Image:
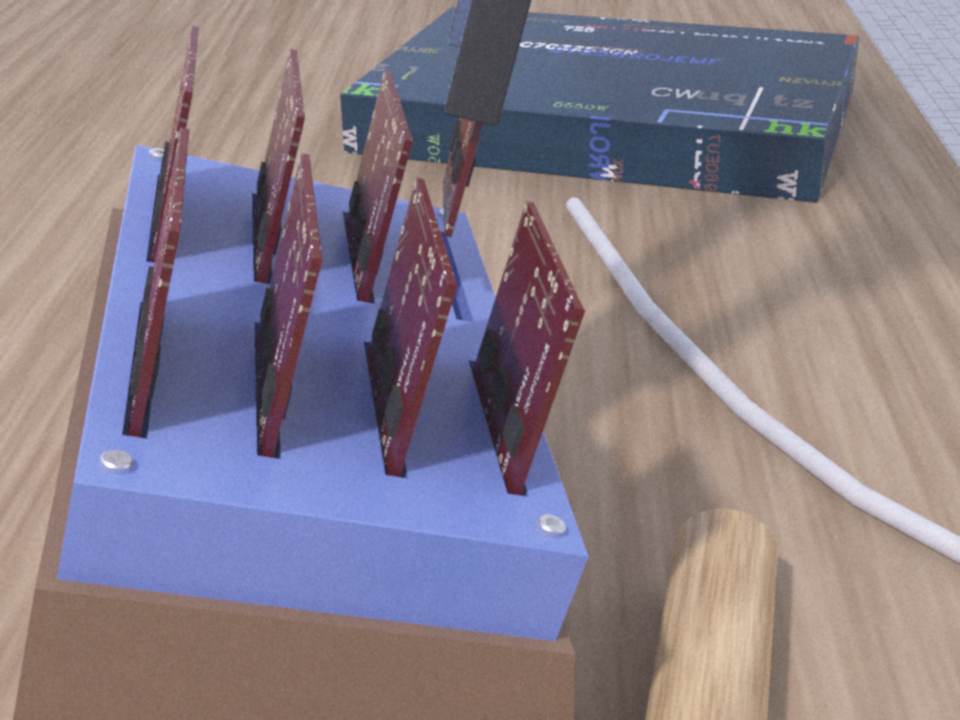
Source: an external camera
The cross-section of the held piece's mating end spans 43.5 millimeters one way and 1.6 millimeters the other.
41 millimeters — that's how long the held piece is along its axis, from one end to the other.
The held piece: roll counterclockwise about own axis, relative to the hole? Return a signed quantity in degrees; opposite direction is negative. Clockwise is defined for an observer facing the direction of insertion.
-9
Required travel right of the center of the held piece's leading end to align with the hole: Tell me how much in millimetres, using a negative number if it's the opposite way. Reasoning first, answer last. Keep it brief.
Leading end at [446, 208], hole at [450, 272]
Gap along the axis ≈ 13.4 mm
Pushed straight in, it lands at [430, 263]
Its miss has a component of 21.8 px left
Scale that way ≈ 4.53 px/mm
Offset = 21.8 / 4.53 = 4.8 mm
So: 4.8
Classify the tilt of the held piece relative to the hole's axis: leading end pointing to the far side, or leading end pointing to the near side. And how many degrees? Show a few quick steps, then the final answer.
If it were straight, the held piece would be seen about 70° from end-on
It's seen about 75° from end-on
Its back end leans 75 - 70 = 5° to the far side, so its leading end points to the near side
So: Near side, 5°
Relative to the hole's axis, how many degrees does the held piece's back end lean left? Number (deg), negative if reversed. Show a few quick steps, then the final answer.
Leading end at [446, 208]
10 mm back along its center line: [458, 164]
If it were straight, that would be at [458, 166]
The difference has a component of 0.7 px left
At about 4.67 px/mm, that's 0.7 / 4.67 = 0.1 mm
Its back end leans asin(0.1 / 10) = 1° that way, so its leading end points right
So: 1
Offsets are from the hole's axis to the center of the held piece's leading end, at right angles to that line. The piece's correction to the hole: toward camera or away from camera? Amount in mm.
Toward camera, 2.0 mm.
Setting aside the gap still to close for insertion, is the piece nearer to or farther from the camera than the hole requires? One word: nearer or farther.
farther
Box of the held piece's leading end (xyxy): [442, 182, 451, 237]
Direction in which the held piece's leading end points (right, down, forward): [-0.26, 0.90, 0.35]
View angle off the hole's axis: 67°
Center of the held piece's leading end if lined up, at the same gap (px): [466, 217]
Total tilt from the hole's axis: 6°
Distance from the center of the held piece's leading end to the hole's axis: 5.2 mm
